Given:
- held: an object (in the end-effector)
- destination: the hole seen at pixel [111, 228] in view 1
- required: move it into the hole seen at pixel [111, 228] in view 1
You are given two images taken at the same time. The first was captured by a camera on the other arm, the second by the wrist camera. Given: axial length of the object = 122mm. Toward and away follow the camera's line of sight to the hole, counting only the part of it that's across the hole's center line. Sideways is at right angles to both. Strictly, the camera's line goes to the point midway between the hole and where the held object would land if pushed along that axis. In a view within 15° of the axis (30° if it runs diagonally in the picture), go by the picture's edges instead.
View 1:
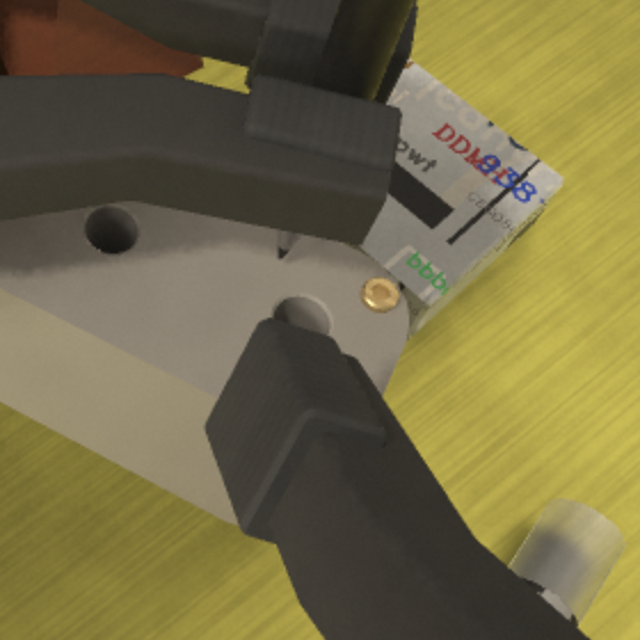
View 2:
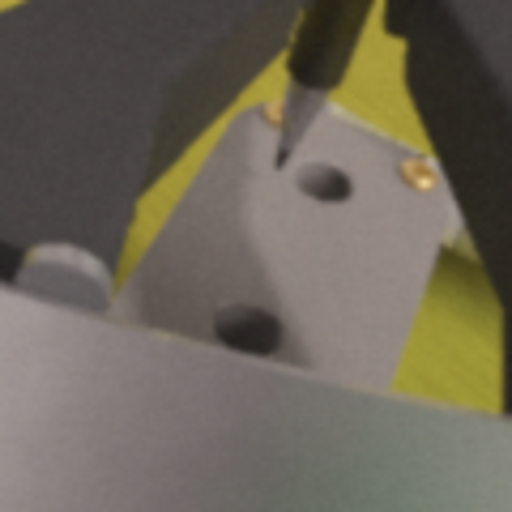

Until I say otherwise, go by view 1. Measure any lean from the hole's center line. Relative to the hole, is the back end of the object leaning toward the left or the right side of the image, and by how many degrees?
Toward the left side, 2.1 degrees

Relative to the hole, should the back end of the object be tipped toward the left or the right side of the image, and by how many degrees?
Toward the right side, 2.1 degrees

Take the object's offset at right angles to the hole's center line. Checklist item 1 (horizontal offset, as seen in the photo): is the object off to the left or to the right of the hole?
Right

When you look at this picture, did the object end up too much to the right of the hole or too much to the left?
right
